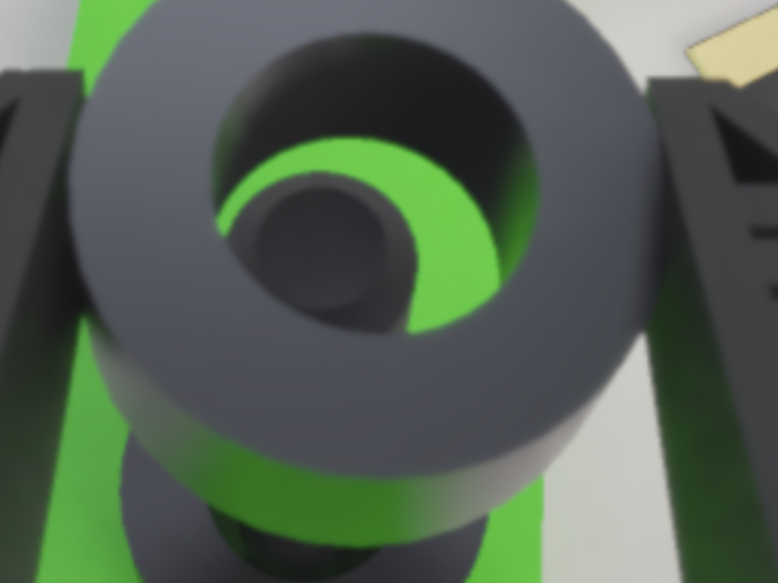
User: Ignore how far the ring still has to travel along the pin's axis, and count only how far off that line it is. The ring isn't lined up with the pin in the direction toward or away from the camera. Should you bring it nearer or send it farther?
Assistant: Farther
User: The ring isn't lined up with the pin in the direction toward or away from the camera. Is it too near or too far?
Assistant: Too near
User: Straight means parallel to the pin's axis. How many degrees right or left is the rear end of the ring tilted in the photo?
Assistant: 3° right.
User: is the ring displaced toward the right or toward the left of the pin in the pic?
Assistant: toward the right
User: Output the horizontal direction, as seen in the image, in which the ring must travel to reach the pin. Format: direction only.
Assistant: left
